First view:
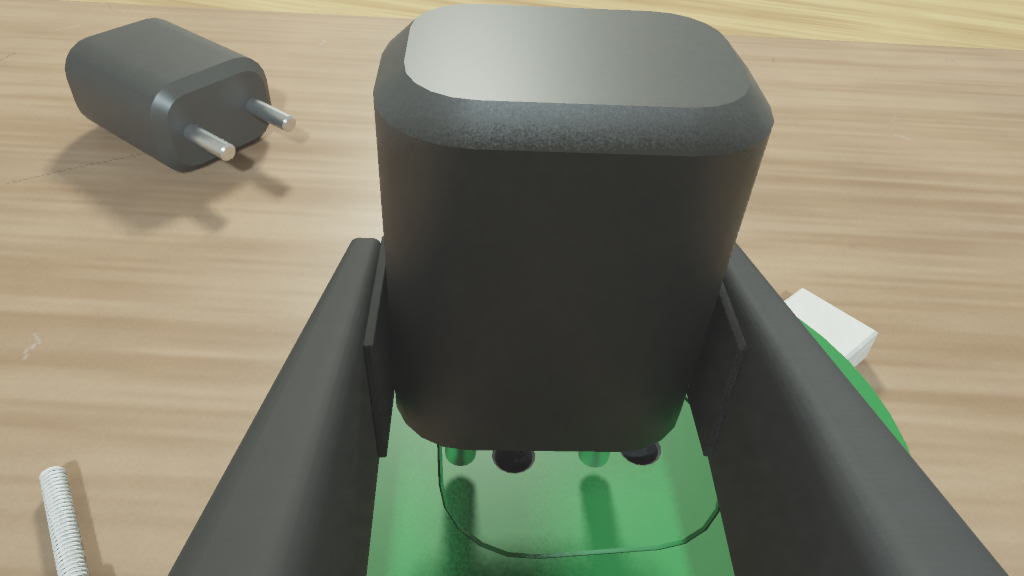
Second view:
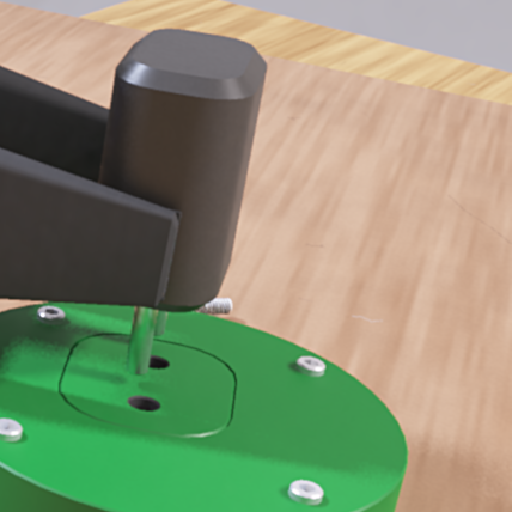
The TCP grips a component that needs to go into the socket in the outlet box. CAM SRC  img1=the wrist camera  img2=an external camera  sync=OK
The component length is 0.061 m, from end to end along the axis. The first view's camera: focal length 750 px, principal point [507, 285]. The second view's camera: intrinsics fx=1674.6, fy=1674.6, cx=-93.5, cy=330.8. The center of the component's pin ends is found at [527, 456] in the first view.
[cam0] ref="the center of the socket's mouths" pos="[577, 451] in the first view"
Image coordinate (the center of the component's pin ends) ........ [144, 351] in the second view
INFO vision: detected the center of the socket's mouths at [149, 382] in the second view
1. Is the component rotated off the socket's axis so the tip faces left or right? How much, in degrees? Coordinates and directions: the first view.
left, 1.0°

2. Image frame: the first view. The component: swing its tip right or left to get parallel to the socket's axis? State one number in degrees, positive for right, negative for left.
1.0

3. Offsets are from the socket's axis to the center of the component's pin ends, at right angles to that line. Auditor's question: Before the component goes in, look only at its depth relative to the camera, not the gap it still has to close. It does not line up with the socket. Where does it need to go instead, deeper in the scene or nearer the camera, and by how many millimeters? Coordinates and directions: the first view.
Deeper in the scene, 3.9 mm

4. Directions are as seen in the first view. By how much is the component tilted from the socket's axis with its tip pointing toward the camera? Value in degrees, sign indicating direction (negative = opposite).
-0.8

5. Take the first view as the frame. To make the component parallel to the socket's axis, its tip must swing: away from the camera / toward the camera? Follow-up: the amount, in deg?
toward, 0.8°

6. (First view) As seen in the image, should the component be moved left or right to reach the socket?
Right

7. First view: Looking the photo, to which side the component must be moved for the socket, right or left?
Right

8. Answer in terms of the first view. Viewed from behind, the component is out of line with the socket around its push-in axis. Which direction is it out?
Clockwise

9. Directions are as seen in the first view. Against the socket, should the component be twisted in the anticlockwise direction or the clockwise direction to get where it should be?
anticlockwise

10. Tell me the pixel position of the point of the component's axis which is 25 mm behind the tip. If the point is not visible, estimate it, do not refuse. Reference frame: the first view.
[541, 333]

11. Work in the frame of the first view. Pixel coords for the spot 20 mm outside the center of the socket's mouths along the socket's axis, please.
[591, 358]

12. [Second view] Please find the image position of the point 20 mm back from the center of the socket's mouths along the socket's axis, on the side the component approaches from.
[167, 287]

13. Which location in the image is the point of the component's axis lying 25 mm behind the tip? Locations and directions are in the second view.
[164, 234]

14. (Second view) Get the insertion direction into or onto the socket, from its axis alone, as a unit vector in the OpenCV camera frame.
[-0.11, 0.90, 0.42]

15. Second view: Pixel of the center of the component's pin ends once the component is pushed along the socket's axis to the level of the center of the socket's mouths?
[142, 363]

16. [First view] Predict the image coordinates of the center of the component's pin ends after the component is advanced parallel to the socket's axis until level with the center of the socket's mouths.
[526, 466]
